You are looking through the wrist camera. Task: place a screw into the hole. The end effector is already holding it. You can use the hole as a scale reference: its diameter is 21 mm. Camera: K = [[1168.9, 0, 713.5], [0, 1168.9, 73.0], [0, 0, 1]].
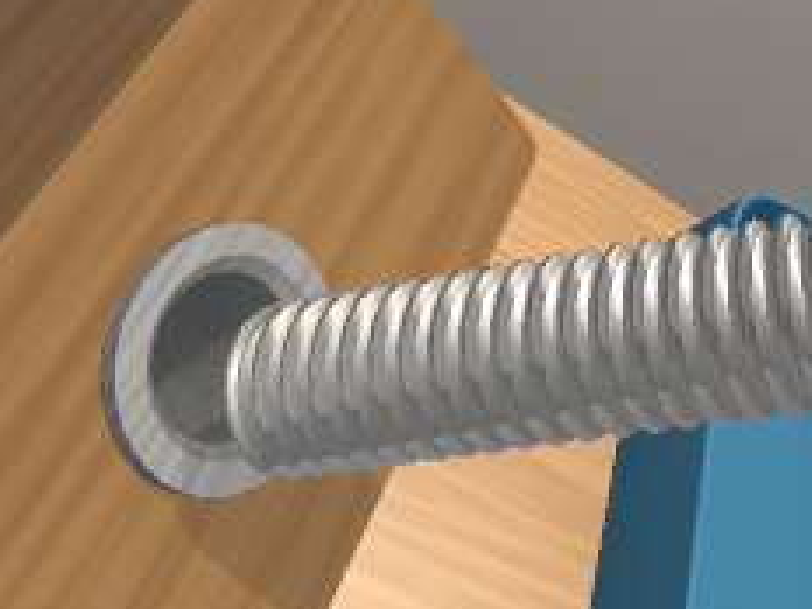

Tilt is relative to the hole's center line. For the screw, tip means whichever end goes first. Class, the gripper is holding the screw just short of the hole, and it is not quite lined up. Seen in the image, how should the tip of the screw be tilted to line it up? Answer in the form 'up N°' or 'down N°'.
up 8°
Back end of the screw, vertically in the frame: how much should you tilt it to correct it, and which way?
8°, down
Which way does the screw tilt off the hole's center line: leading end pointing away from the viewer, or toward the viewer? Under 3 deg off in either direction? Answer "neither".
Toward
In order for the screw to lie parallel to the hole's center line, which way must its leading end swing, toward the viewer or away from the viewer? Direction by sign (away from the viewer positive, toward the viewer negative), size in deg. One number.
9
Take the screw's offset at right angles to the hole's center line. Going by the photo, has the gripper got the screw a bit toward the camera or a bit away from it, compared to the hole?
A bit toward the camera, 5 mm.
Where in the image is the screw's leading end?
(279, 389)
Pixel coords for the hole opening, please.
(237, 356)
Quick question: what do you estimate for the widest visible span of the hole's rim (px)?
176 px
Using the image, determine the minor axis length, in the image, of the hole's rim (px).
137 px
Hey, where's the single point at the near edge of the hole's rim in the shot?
(163, 353)
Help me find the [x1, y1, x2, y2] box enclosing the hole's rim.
[162, 270, 303, 444]
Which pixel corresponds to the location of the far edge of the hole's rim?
(302, 357)
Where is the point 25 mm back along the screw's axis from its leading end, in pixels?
(471, 360)
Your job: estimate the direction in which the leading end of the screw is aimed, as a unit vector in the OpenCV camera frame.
[-0.94, 0.20, 0.29]
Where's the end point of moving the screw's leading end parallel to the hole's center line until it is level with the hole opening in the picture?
(196, 386)
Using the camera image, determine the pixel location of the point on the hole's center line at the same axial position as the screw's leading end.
(317, 356)
